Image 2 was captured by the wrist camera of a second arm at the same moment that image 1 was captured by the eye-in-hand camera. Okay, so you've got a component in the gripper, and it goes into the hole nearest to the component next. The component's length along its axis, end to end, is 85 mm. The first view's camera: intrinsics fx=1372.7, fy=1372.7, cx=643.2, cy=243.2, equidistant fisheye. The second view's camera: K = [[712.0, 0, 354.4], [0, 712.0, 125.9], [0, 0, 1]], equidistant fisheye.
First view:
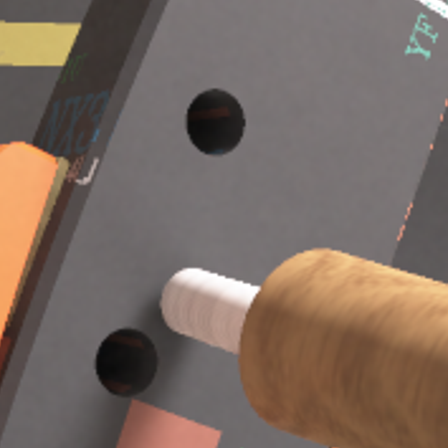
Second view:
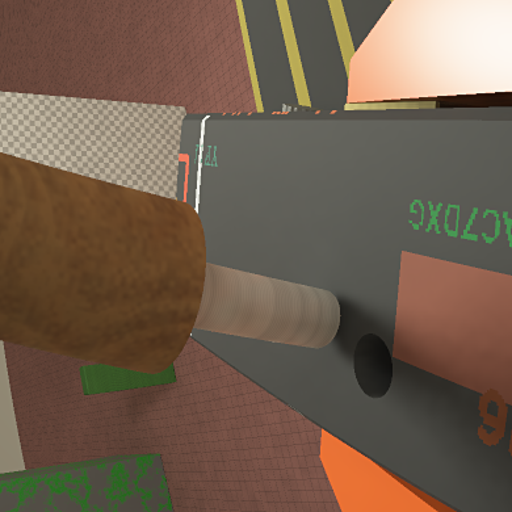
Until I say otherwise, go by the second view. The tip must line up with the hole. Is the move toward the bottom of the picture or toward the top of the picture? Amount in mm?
down, 4.4 mm

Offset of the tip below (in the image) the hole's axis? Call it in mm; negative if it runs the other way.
-4.4

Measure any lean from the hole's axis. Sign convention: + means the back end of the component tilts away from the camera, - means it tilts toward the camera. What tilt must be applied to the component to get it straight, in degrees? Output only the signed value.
+7

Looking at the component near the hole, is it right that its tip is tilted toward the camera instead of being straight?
No

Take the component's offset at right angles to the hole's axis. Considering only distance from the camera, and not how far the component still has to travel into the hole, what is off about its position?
It is too far from the camera

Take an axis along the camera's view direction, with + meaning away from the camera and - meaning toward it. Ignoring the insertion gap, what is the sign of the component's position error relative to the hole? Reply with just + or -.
+

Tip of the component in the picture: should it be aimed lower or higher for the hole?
higher

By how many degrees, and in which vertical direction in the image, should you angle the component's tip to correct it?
11° up
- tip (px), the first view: x=186, y=300
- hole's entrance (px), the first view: x=126, y=362
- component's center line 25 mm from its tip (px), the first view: x=402, y=370
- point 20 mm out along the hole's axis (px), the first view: x=241, y=390
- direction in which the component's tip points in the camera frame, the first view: [-0.81, -0.16, 0.57]
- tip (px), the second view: x=321, y=319
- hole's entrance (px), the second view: x=372, y=366
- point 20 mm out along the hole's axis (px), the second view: x=136, y=387
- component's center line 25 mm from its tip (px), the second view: x=47, y=259
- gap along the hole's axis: 1.2 mm
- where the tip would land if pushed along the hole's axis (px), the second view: x=333, y=318
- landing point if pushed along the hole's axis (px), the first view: x=180, y=299

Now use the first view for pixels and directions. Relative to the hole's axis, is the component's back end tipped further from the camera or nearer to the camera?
further

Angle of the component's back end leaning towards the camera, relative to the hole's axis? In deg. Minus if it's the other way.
-12

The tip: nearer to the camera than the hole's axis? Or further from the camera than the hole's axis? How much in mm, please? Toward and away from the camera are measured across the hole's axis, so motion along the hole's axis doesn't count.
further, 3.8 mm

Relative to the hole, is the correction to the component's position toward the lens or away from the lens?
Toward the lens

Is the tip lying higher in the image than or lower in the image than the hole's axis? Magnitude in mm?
higher, 5.7 mm

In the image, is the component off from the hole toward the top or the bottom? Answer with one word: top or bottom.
top
